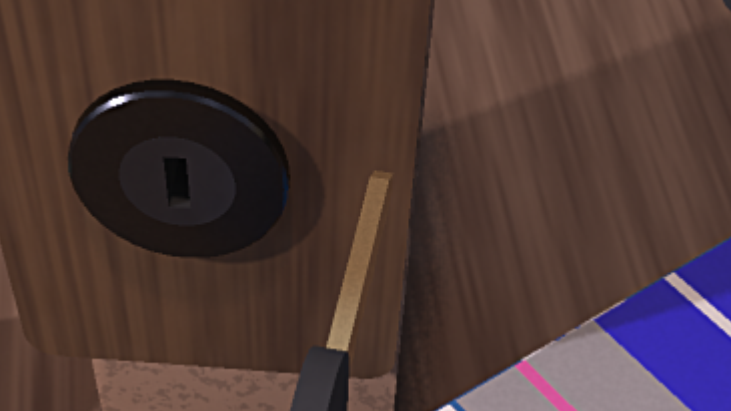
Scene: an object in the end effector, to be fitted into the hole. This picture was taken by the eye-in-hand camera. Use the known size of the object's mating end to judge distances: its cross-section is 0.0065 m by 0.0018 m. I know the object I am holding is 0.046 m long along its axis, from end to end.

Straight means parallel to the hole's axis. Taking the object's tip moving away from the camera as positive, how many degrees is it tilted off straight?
-4°
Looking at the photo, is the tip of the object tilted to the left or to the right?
To the right.
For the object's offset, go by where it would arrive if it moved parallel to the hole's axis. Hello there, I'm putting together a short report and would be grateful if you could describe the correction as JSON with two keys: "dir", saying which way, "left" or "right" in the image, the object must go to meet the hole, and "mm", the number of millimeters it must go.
{"dir": "left", "mm": 21}
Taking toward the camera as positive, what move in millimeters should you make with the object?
-12 mm
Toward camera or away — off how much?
12 mm toward the camera.
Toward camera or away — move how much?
12 mm away from the camera.
